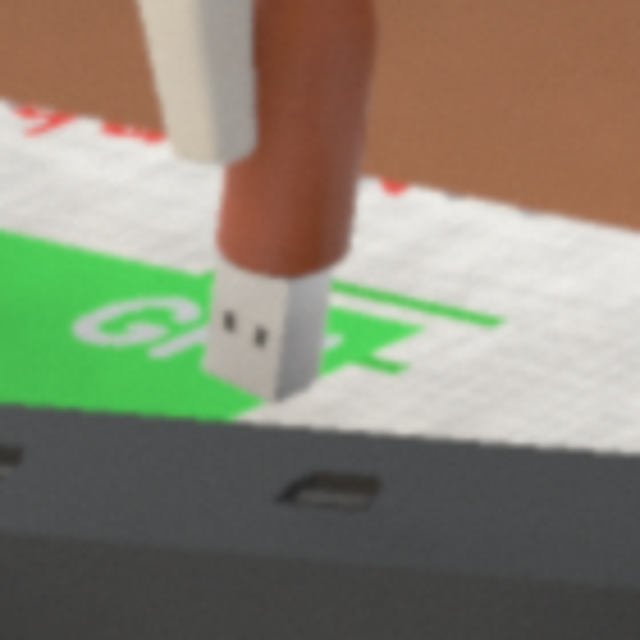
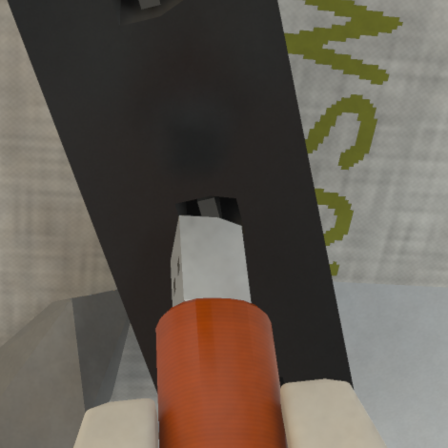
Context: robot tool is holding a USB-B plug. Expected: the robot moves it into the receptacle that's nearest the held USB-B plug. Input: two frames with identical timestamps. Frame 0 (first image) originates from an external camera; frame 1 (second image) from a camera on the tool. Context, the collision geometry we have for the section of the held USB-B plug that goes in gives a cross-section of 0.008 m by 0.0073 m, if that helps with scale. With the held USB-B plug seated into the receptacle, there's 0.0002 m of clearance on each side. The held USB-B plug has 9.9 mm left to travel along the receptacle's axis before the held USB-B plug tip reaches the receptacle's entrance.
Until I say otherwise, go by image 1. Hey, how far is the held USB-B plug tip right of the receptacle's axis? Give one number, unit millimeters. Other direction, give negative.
-5
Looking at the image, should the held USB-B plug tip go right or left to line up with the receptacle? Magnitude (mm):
Right, 5 mm
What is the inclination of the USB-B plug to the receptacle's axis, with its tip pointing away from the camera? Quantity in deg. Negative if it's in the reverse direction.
6.8
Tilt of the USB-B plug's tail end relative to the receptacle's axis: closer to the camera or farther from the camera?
Closer
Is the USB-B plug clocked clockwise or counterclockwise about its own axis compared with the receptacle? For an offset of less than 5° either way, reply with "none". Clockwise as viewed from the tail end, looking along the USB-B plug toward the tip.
Clockwise
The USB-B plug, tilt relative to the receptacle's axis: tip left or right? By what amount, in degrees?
Left, 9.4°
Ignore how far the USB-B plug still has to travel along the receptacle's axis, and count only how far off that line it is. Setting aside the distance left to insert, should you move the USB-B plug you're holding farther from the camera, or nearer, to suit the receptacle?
Nearer
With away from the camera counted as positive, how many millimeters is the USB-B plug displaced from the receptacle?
2 mm
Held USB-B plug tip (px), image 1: (266,377)
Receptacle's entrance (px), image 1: (332,489)
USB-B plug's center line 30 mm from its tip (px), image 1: (306,55)
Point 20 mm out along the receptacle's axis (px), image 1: (320,269)
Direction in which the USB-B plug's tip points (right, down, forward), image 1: [-0.14, 0.91, 0.39]
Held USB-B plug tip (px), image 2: (205,238)
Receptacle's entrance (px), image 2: (211,222)
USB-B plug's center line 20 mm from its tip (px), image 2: (219,392)
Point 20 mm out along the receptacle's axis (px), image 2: (225,332)
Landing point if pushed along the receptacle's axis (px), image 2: (200,190)
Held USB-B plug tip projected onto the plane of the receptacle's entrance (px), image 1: (273,485)
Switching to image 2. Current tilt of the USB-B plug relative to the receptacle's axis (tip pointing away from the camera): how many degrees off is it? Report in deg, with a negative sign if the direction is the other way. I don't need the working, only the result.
-11.5
